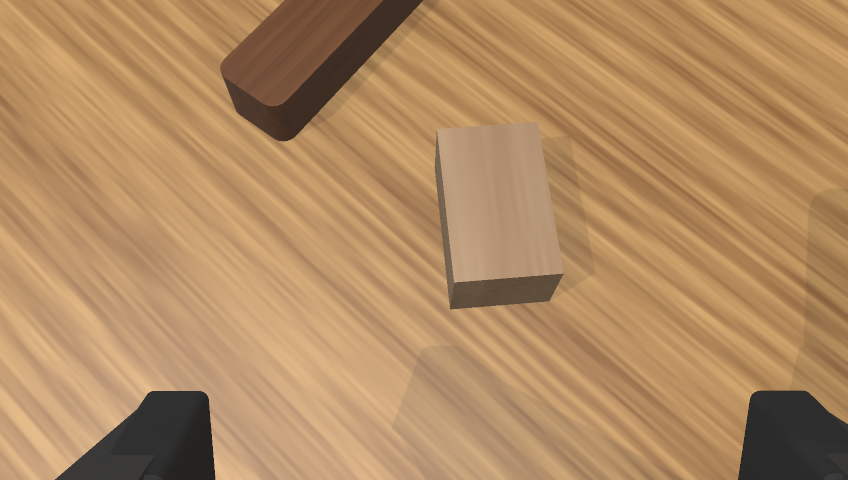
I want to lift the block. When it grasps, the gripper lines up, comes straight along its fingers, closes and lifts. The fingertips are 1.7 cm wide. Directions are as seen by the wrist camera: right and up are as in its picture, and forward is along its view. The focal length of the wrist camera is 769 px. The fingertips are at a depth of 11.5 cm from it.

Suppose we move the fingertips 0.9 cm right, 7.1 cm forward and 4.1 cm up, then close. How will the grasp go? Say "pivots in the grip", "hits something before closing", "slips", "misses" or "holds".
holds

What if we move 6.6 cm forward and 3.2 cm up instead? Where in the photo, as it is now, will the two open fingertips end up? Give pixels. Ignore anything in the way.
(290, 234) and (626, 235)

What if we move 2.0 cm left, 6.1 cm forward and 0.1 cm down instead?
(201, 379) and (546, 379)
